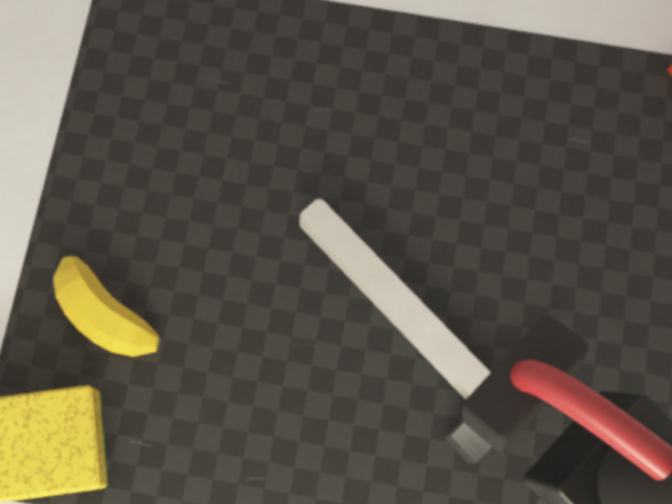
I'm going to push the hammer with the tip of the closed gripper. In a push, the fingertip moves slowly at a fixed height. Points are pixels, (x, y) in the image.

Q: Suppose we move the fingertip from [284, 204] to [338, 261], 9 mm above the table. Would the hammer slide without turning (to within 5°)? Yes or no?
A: Yes
